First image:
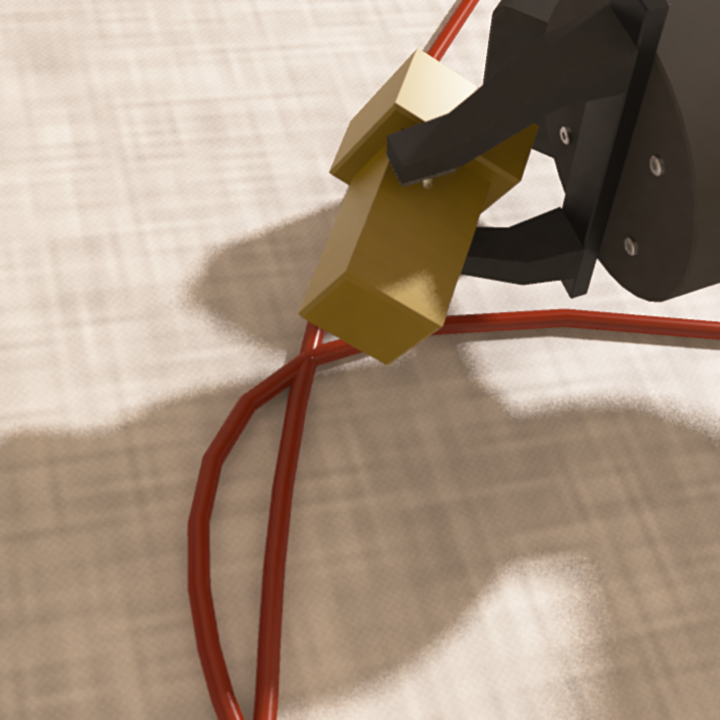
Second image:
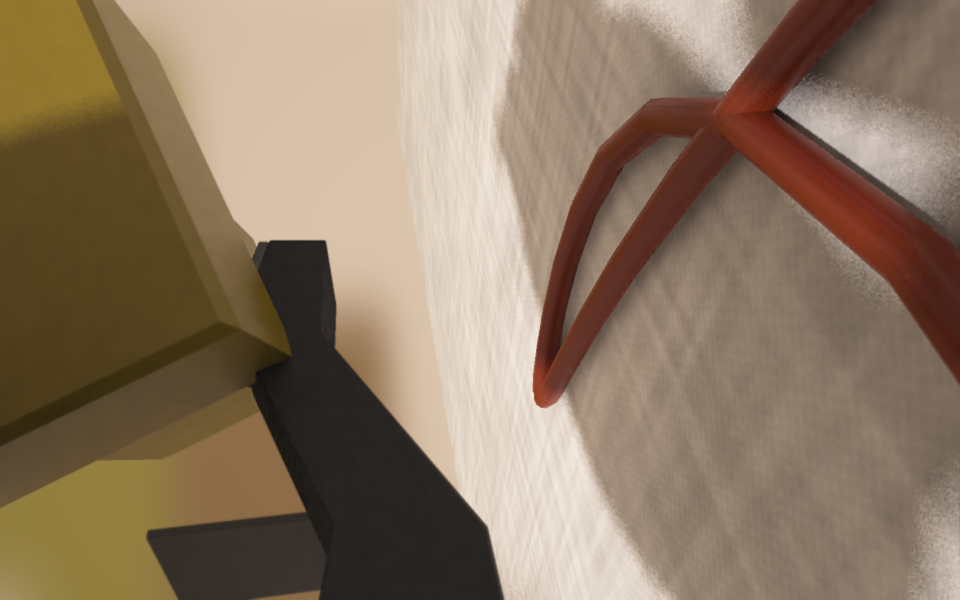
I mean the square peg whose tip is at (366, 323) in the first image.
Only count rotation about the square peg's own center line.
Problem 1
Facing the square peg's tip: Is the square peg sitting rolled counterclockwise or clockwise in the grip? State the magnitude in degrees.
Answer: 27.1 degrees clockwise

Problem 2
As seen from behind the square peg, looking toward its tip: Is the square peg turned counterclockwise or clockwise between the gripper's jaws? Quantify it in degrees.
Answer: 27.1 degrees counterclockwise

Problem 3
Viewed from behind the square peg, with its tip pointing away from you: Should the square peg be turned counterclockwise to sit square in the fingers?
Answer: No

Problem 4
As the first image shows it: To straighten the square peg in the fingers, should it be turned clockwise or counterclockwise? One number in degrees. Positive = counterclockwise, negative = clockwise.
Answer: 27.1
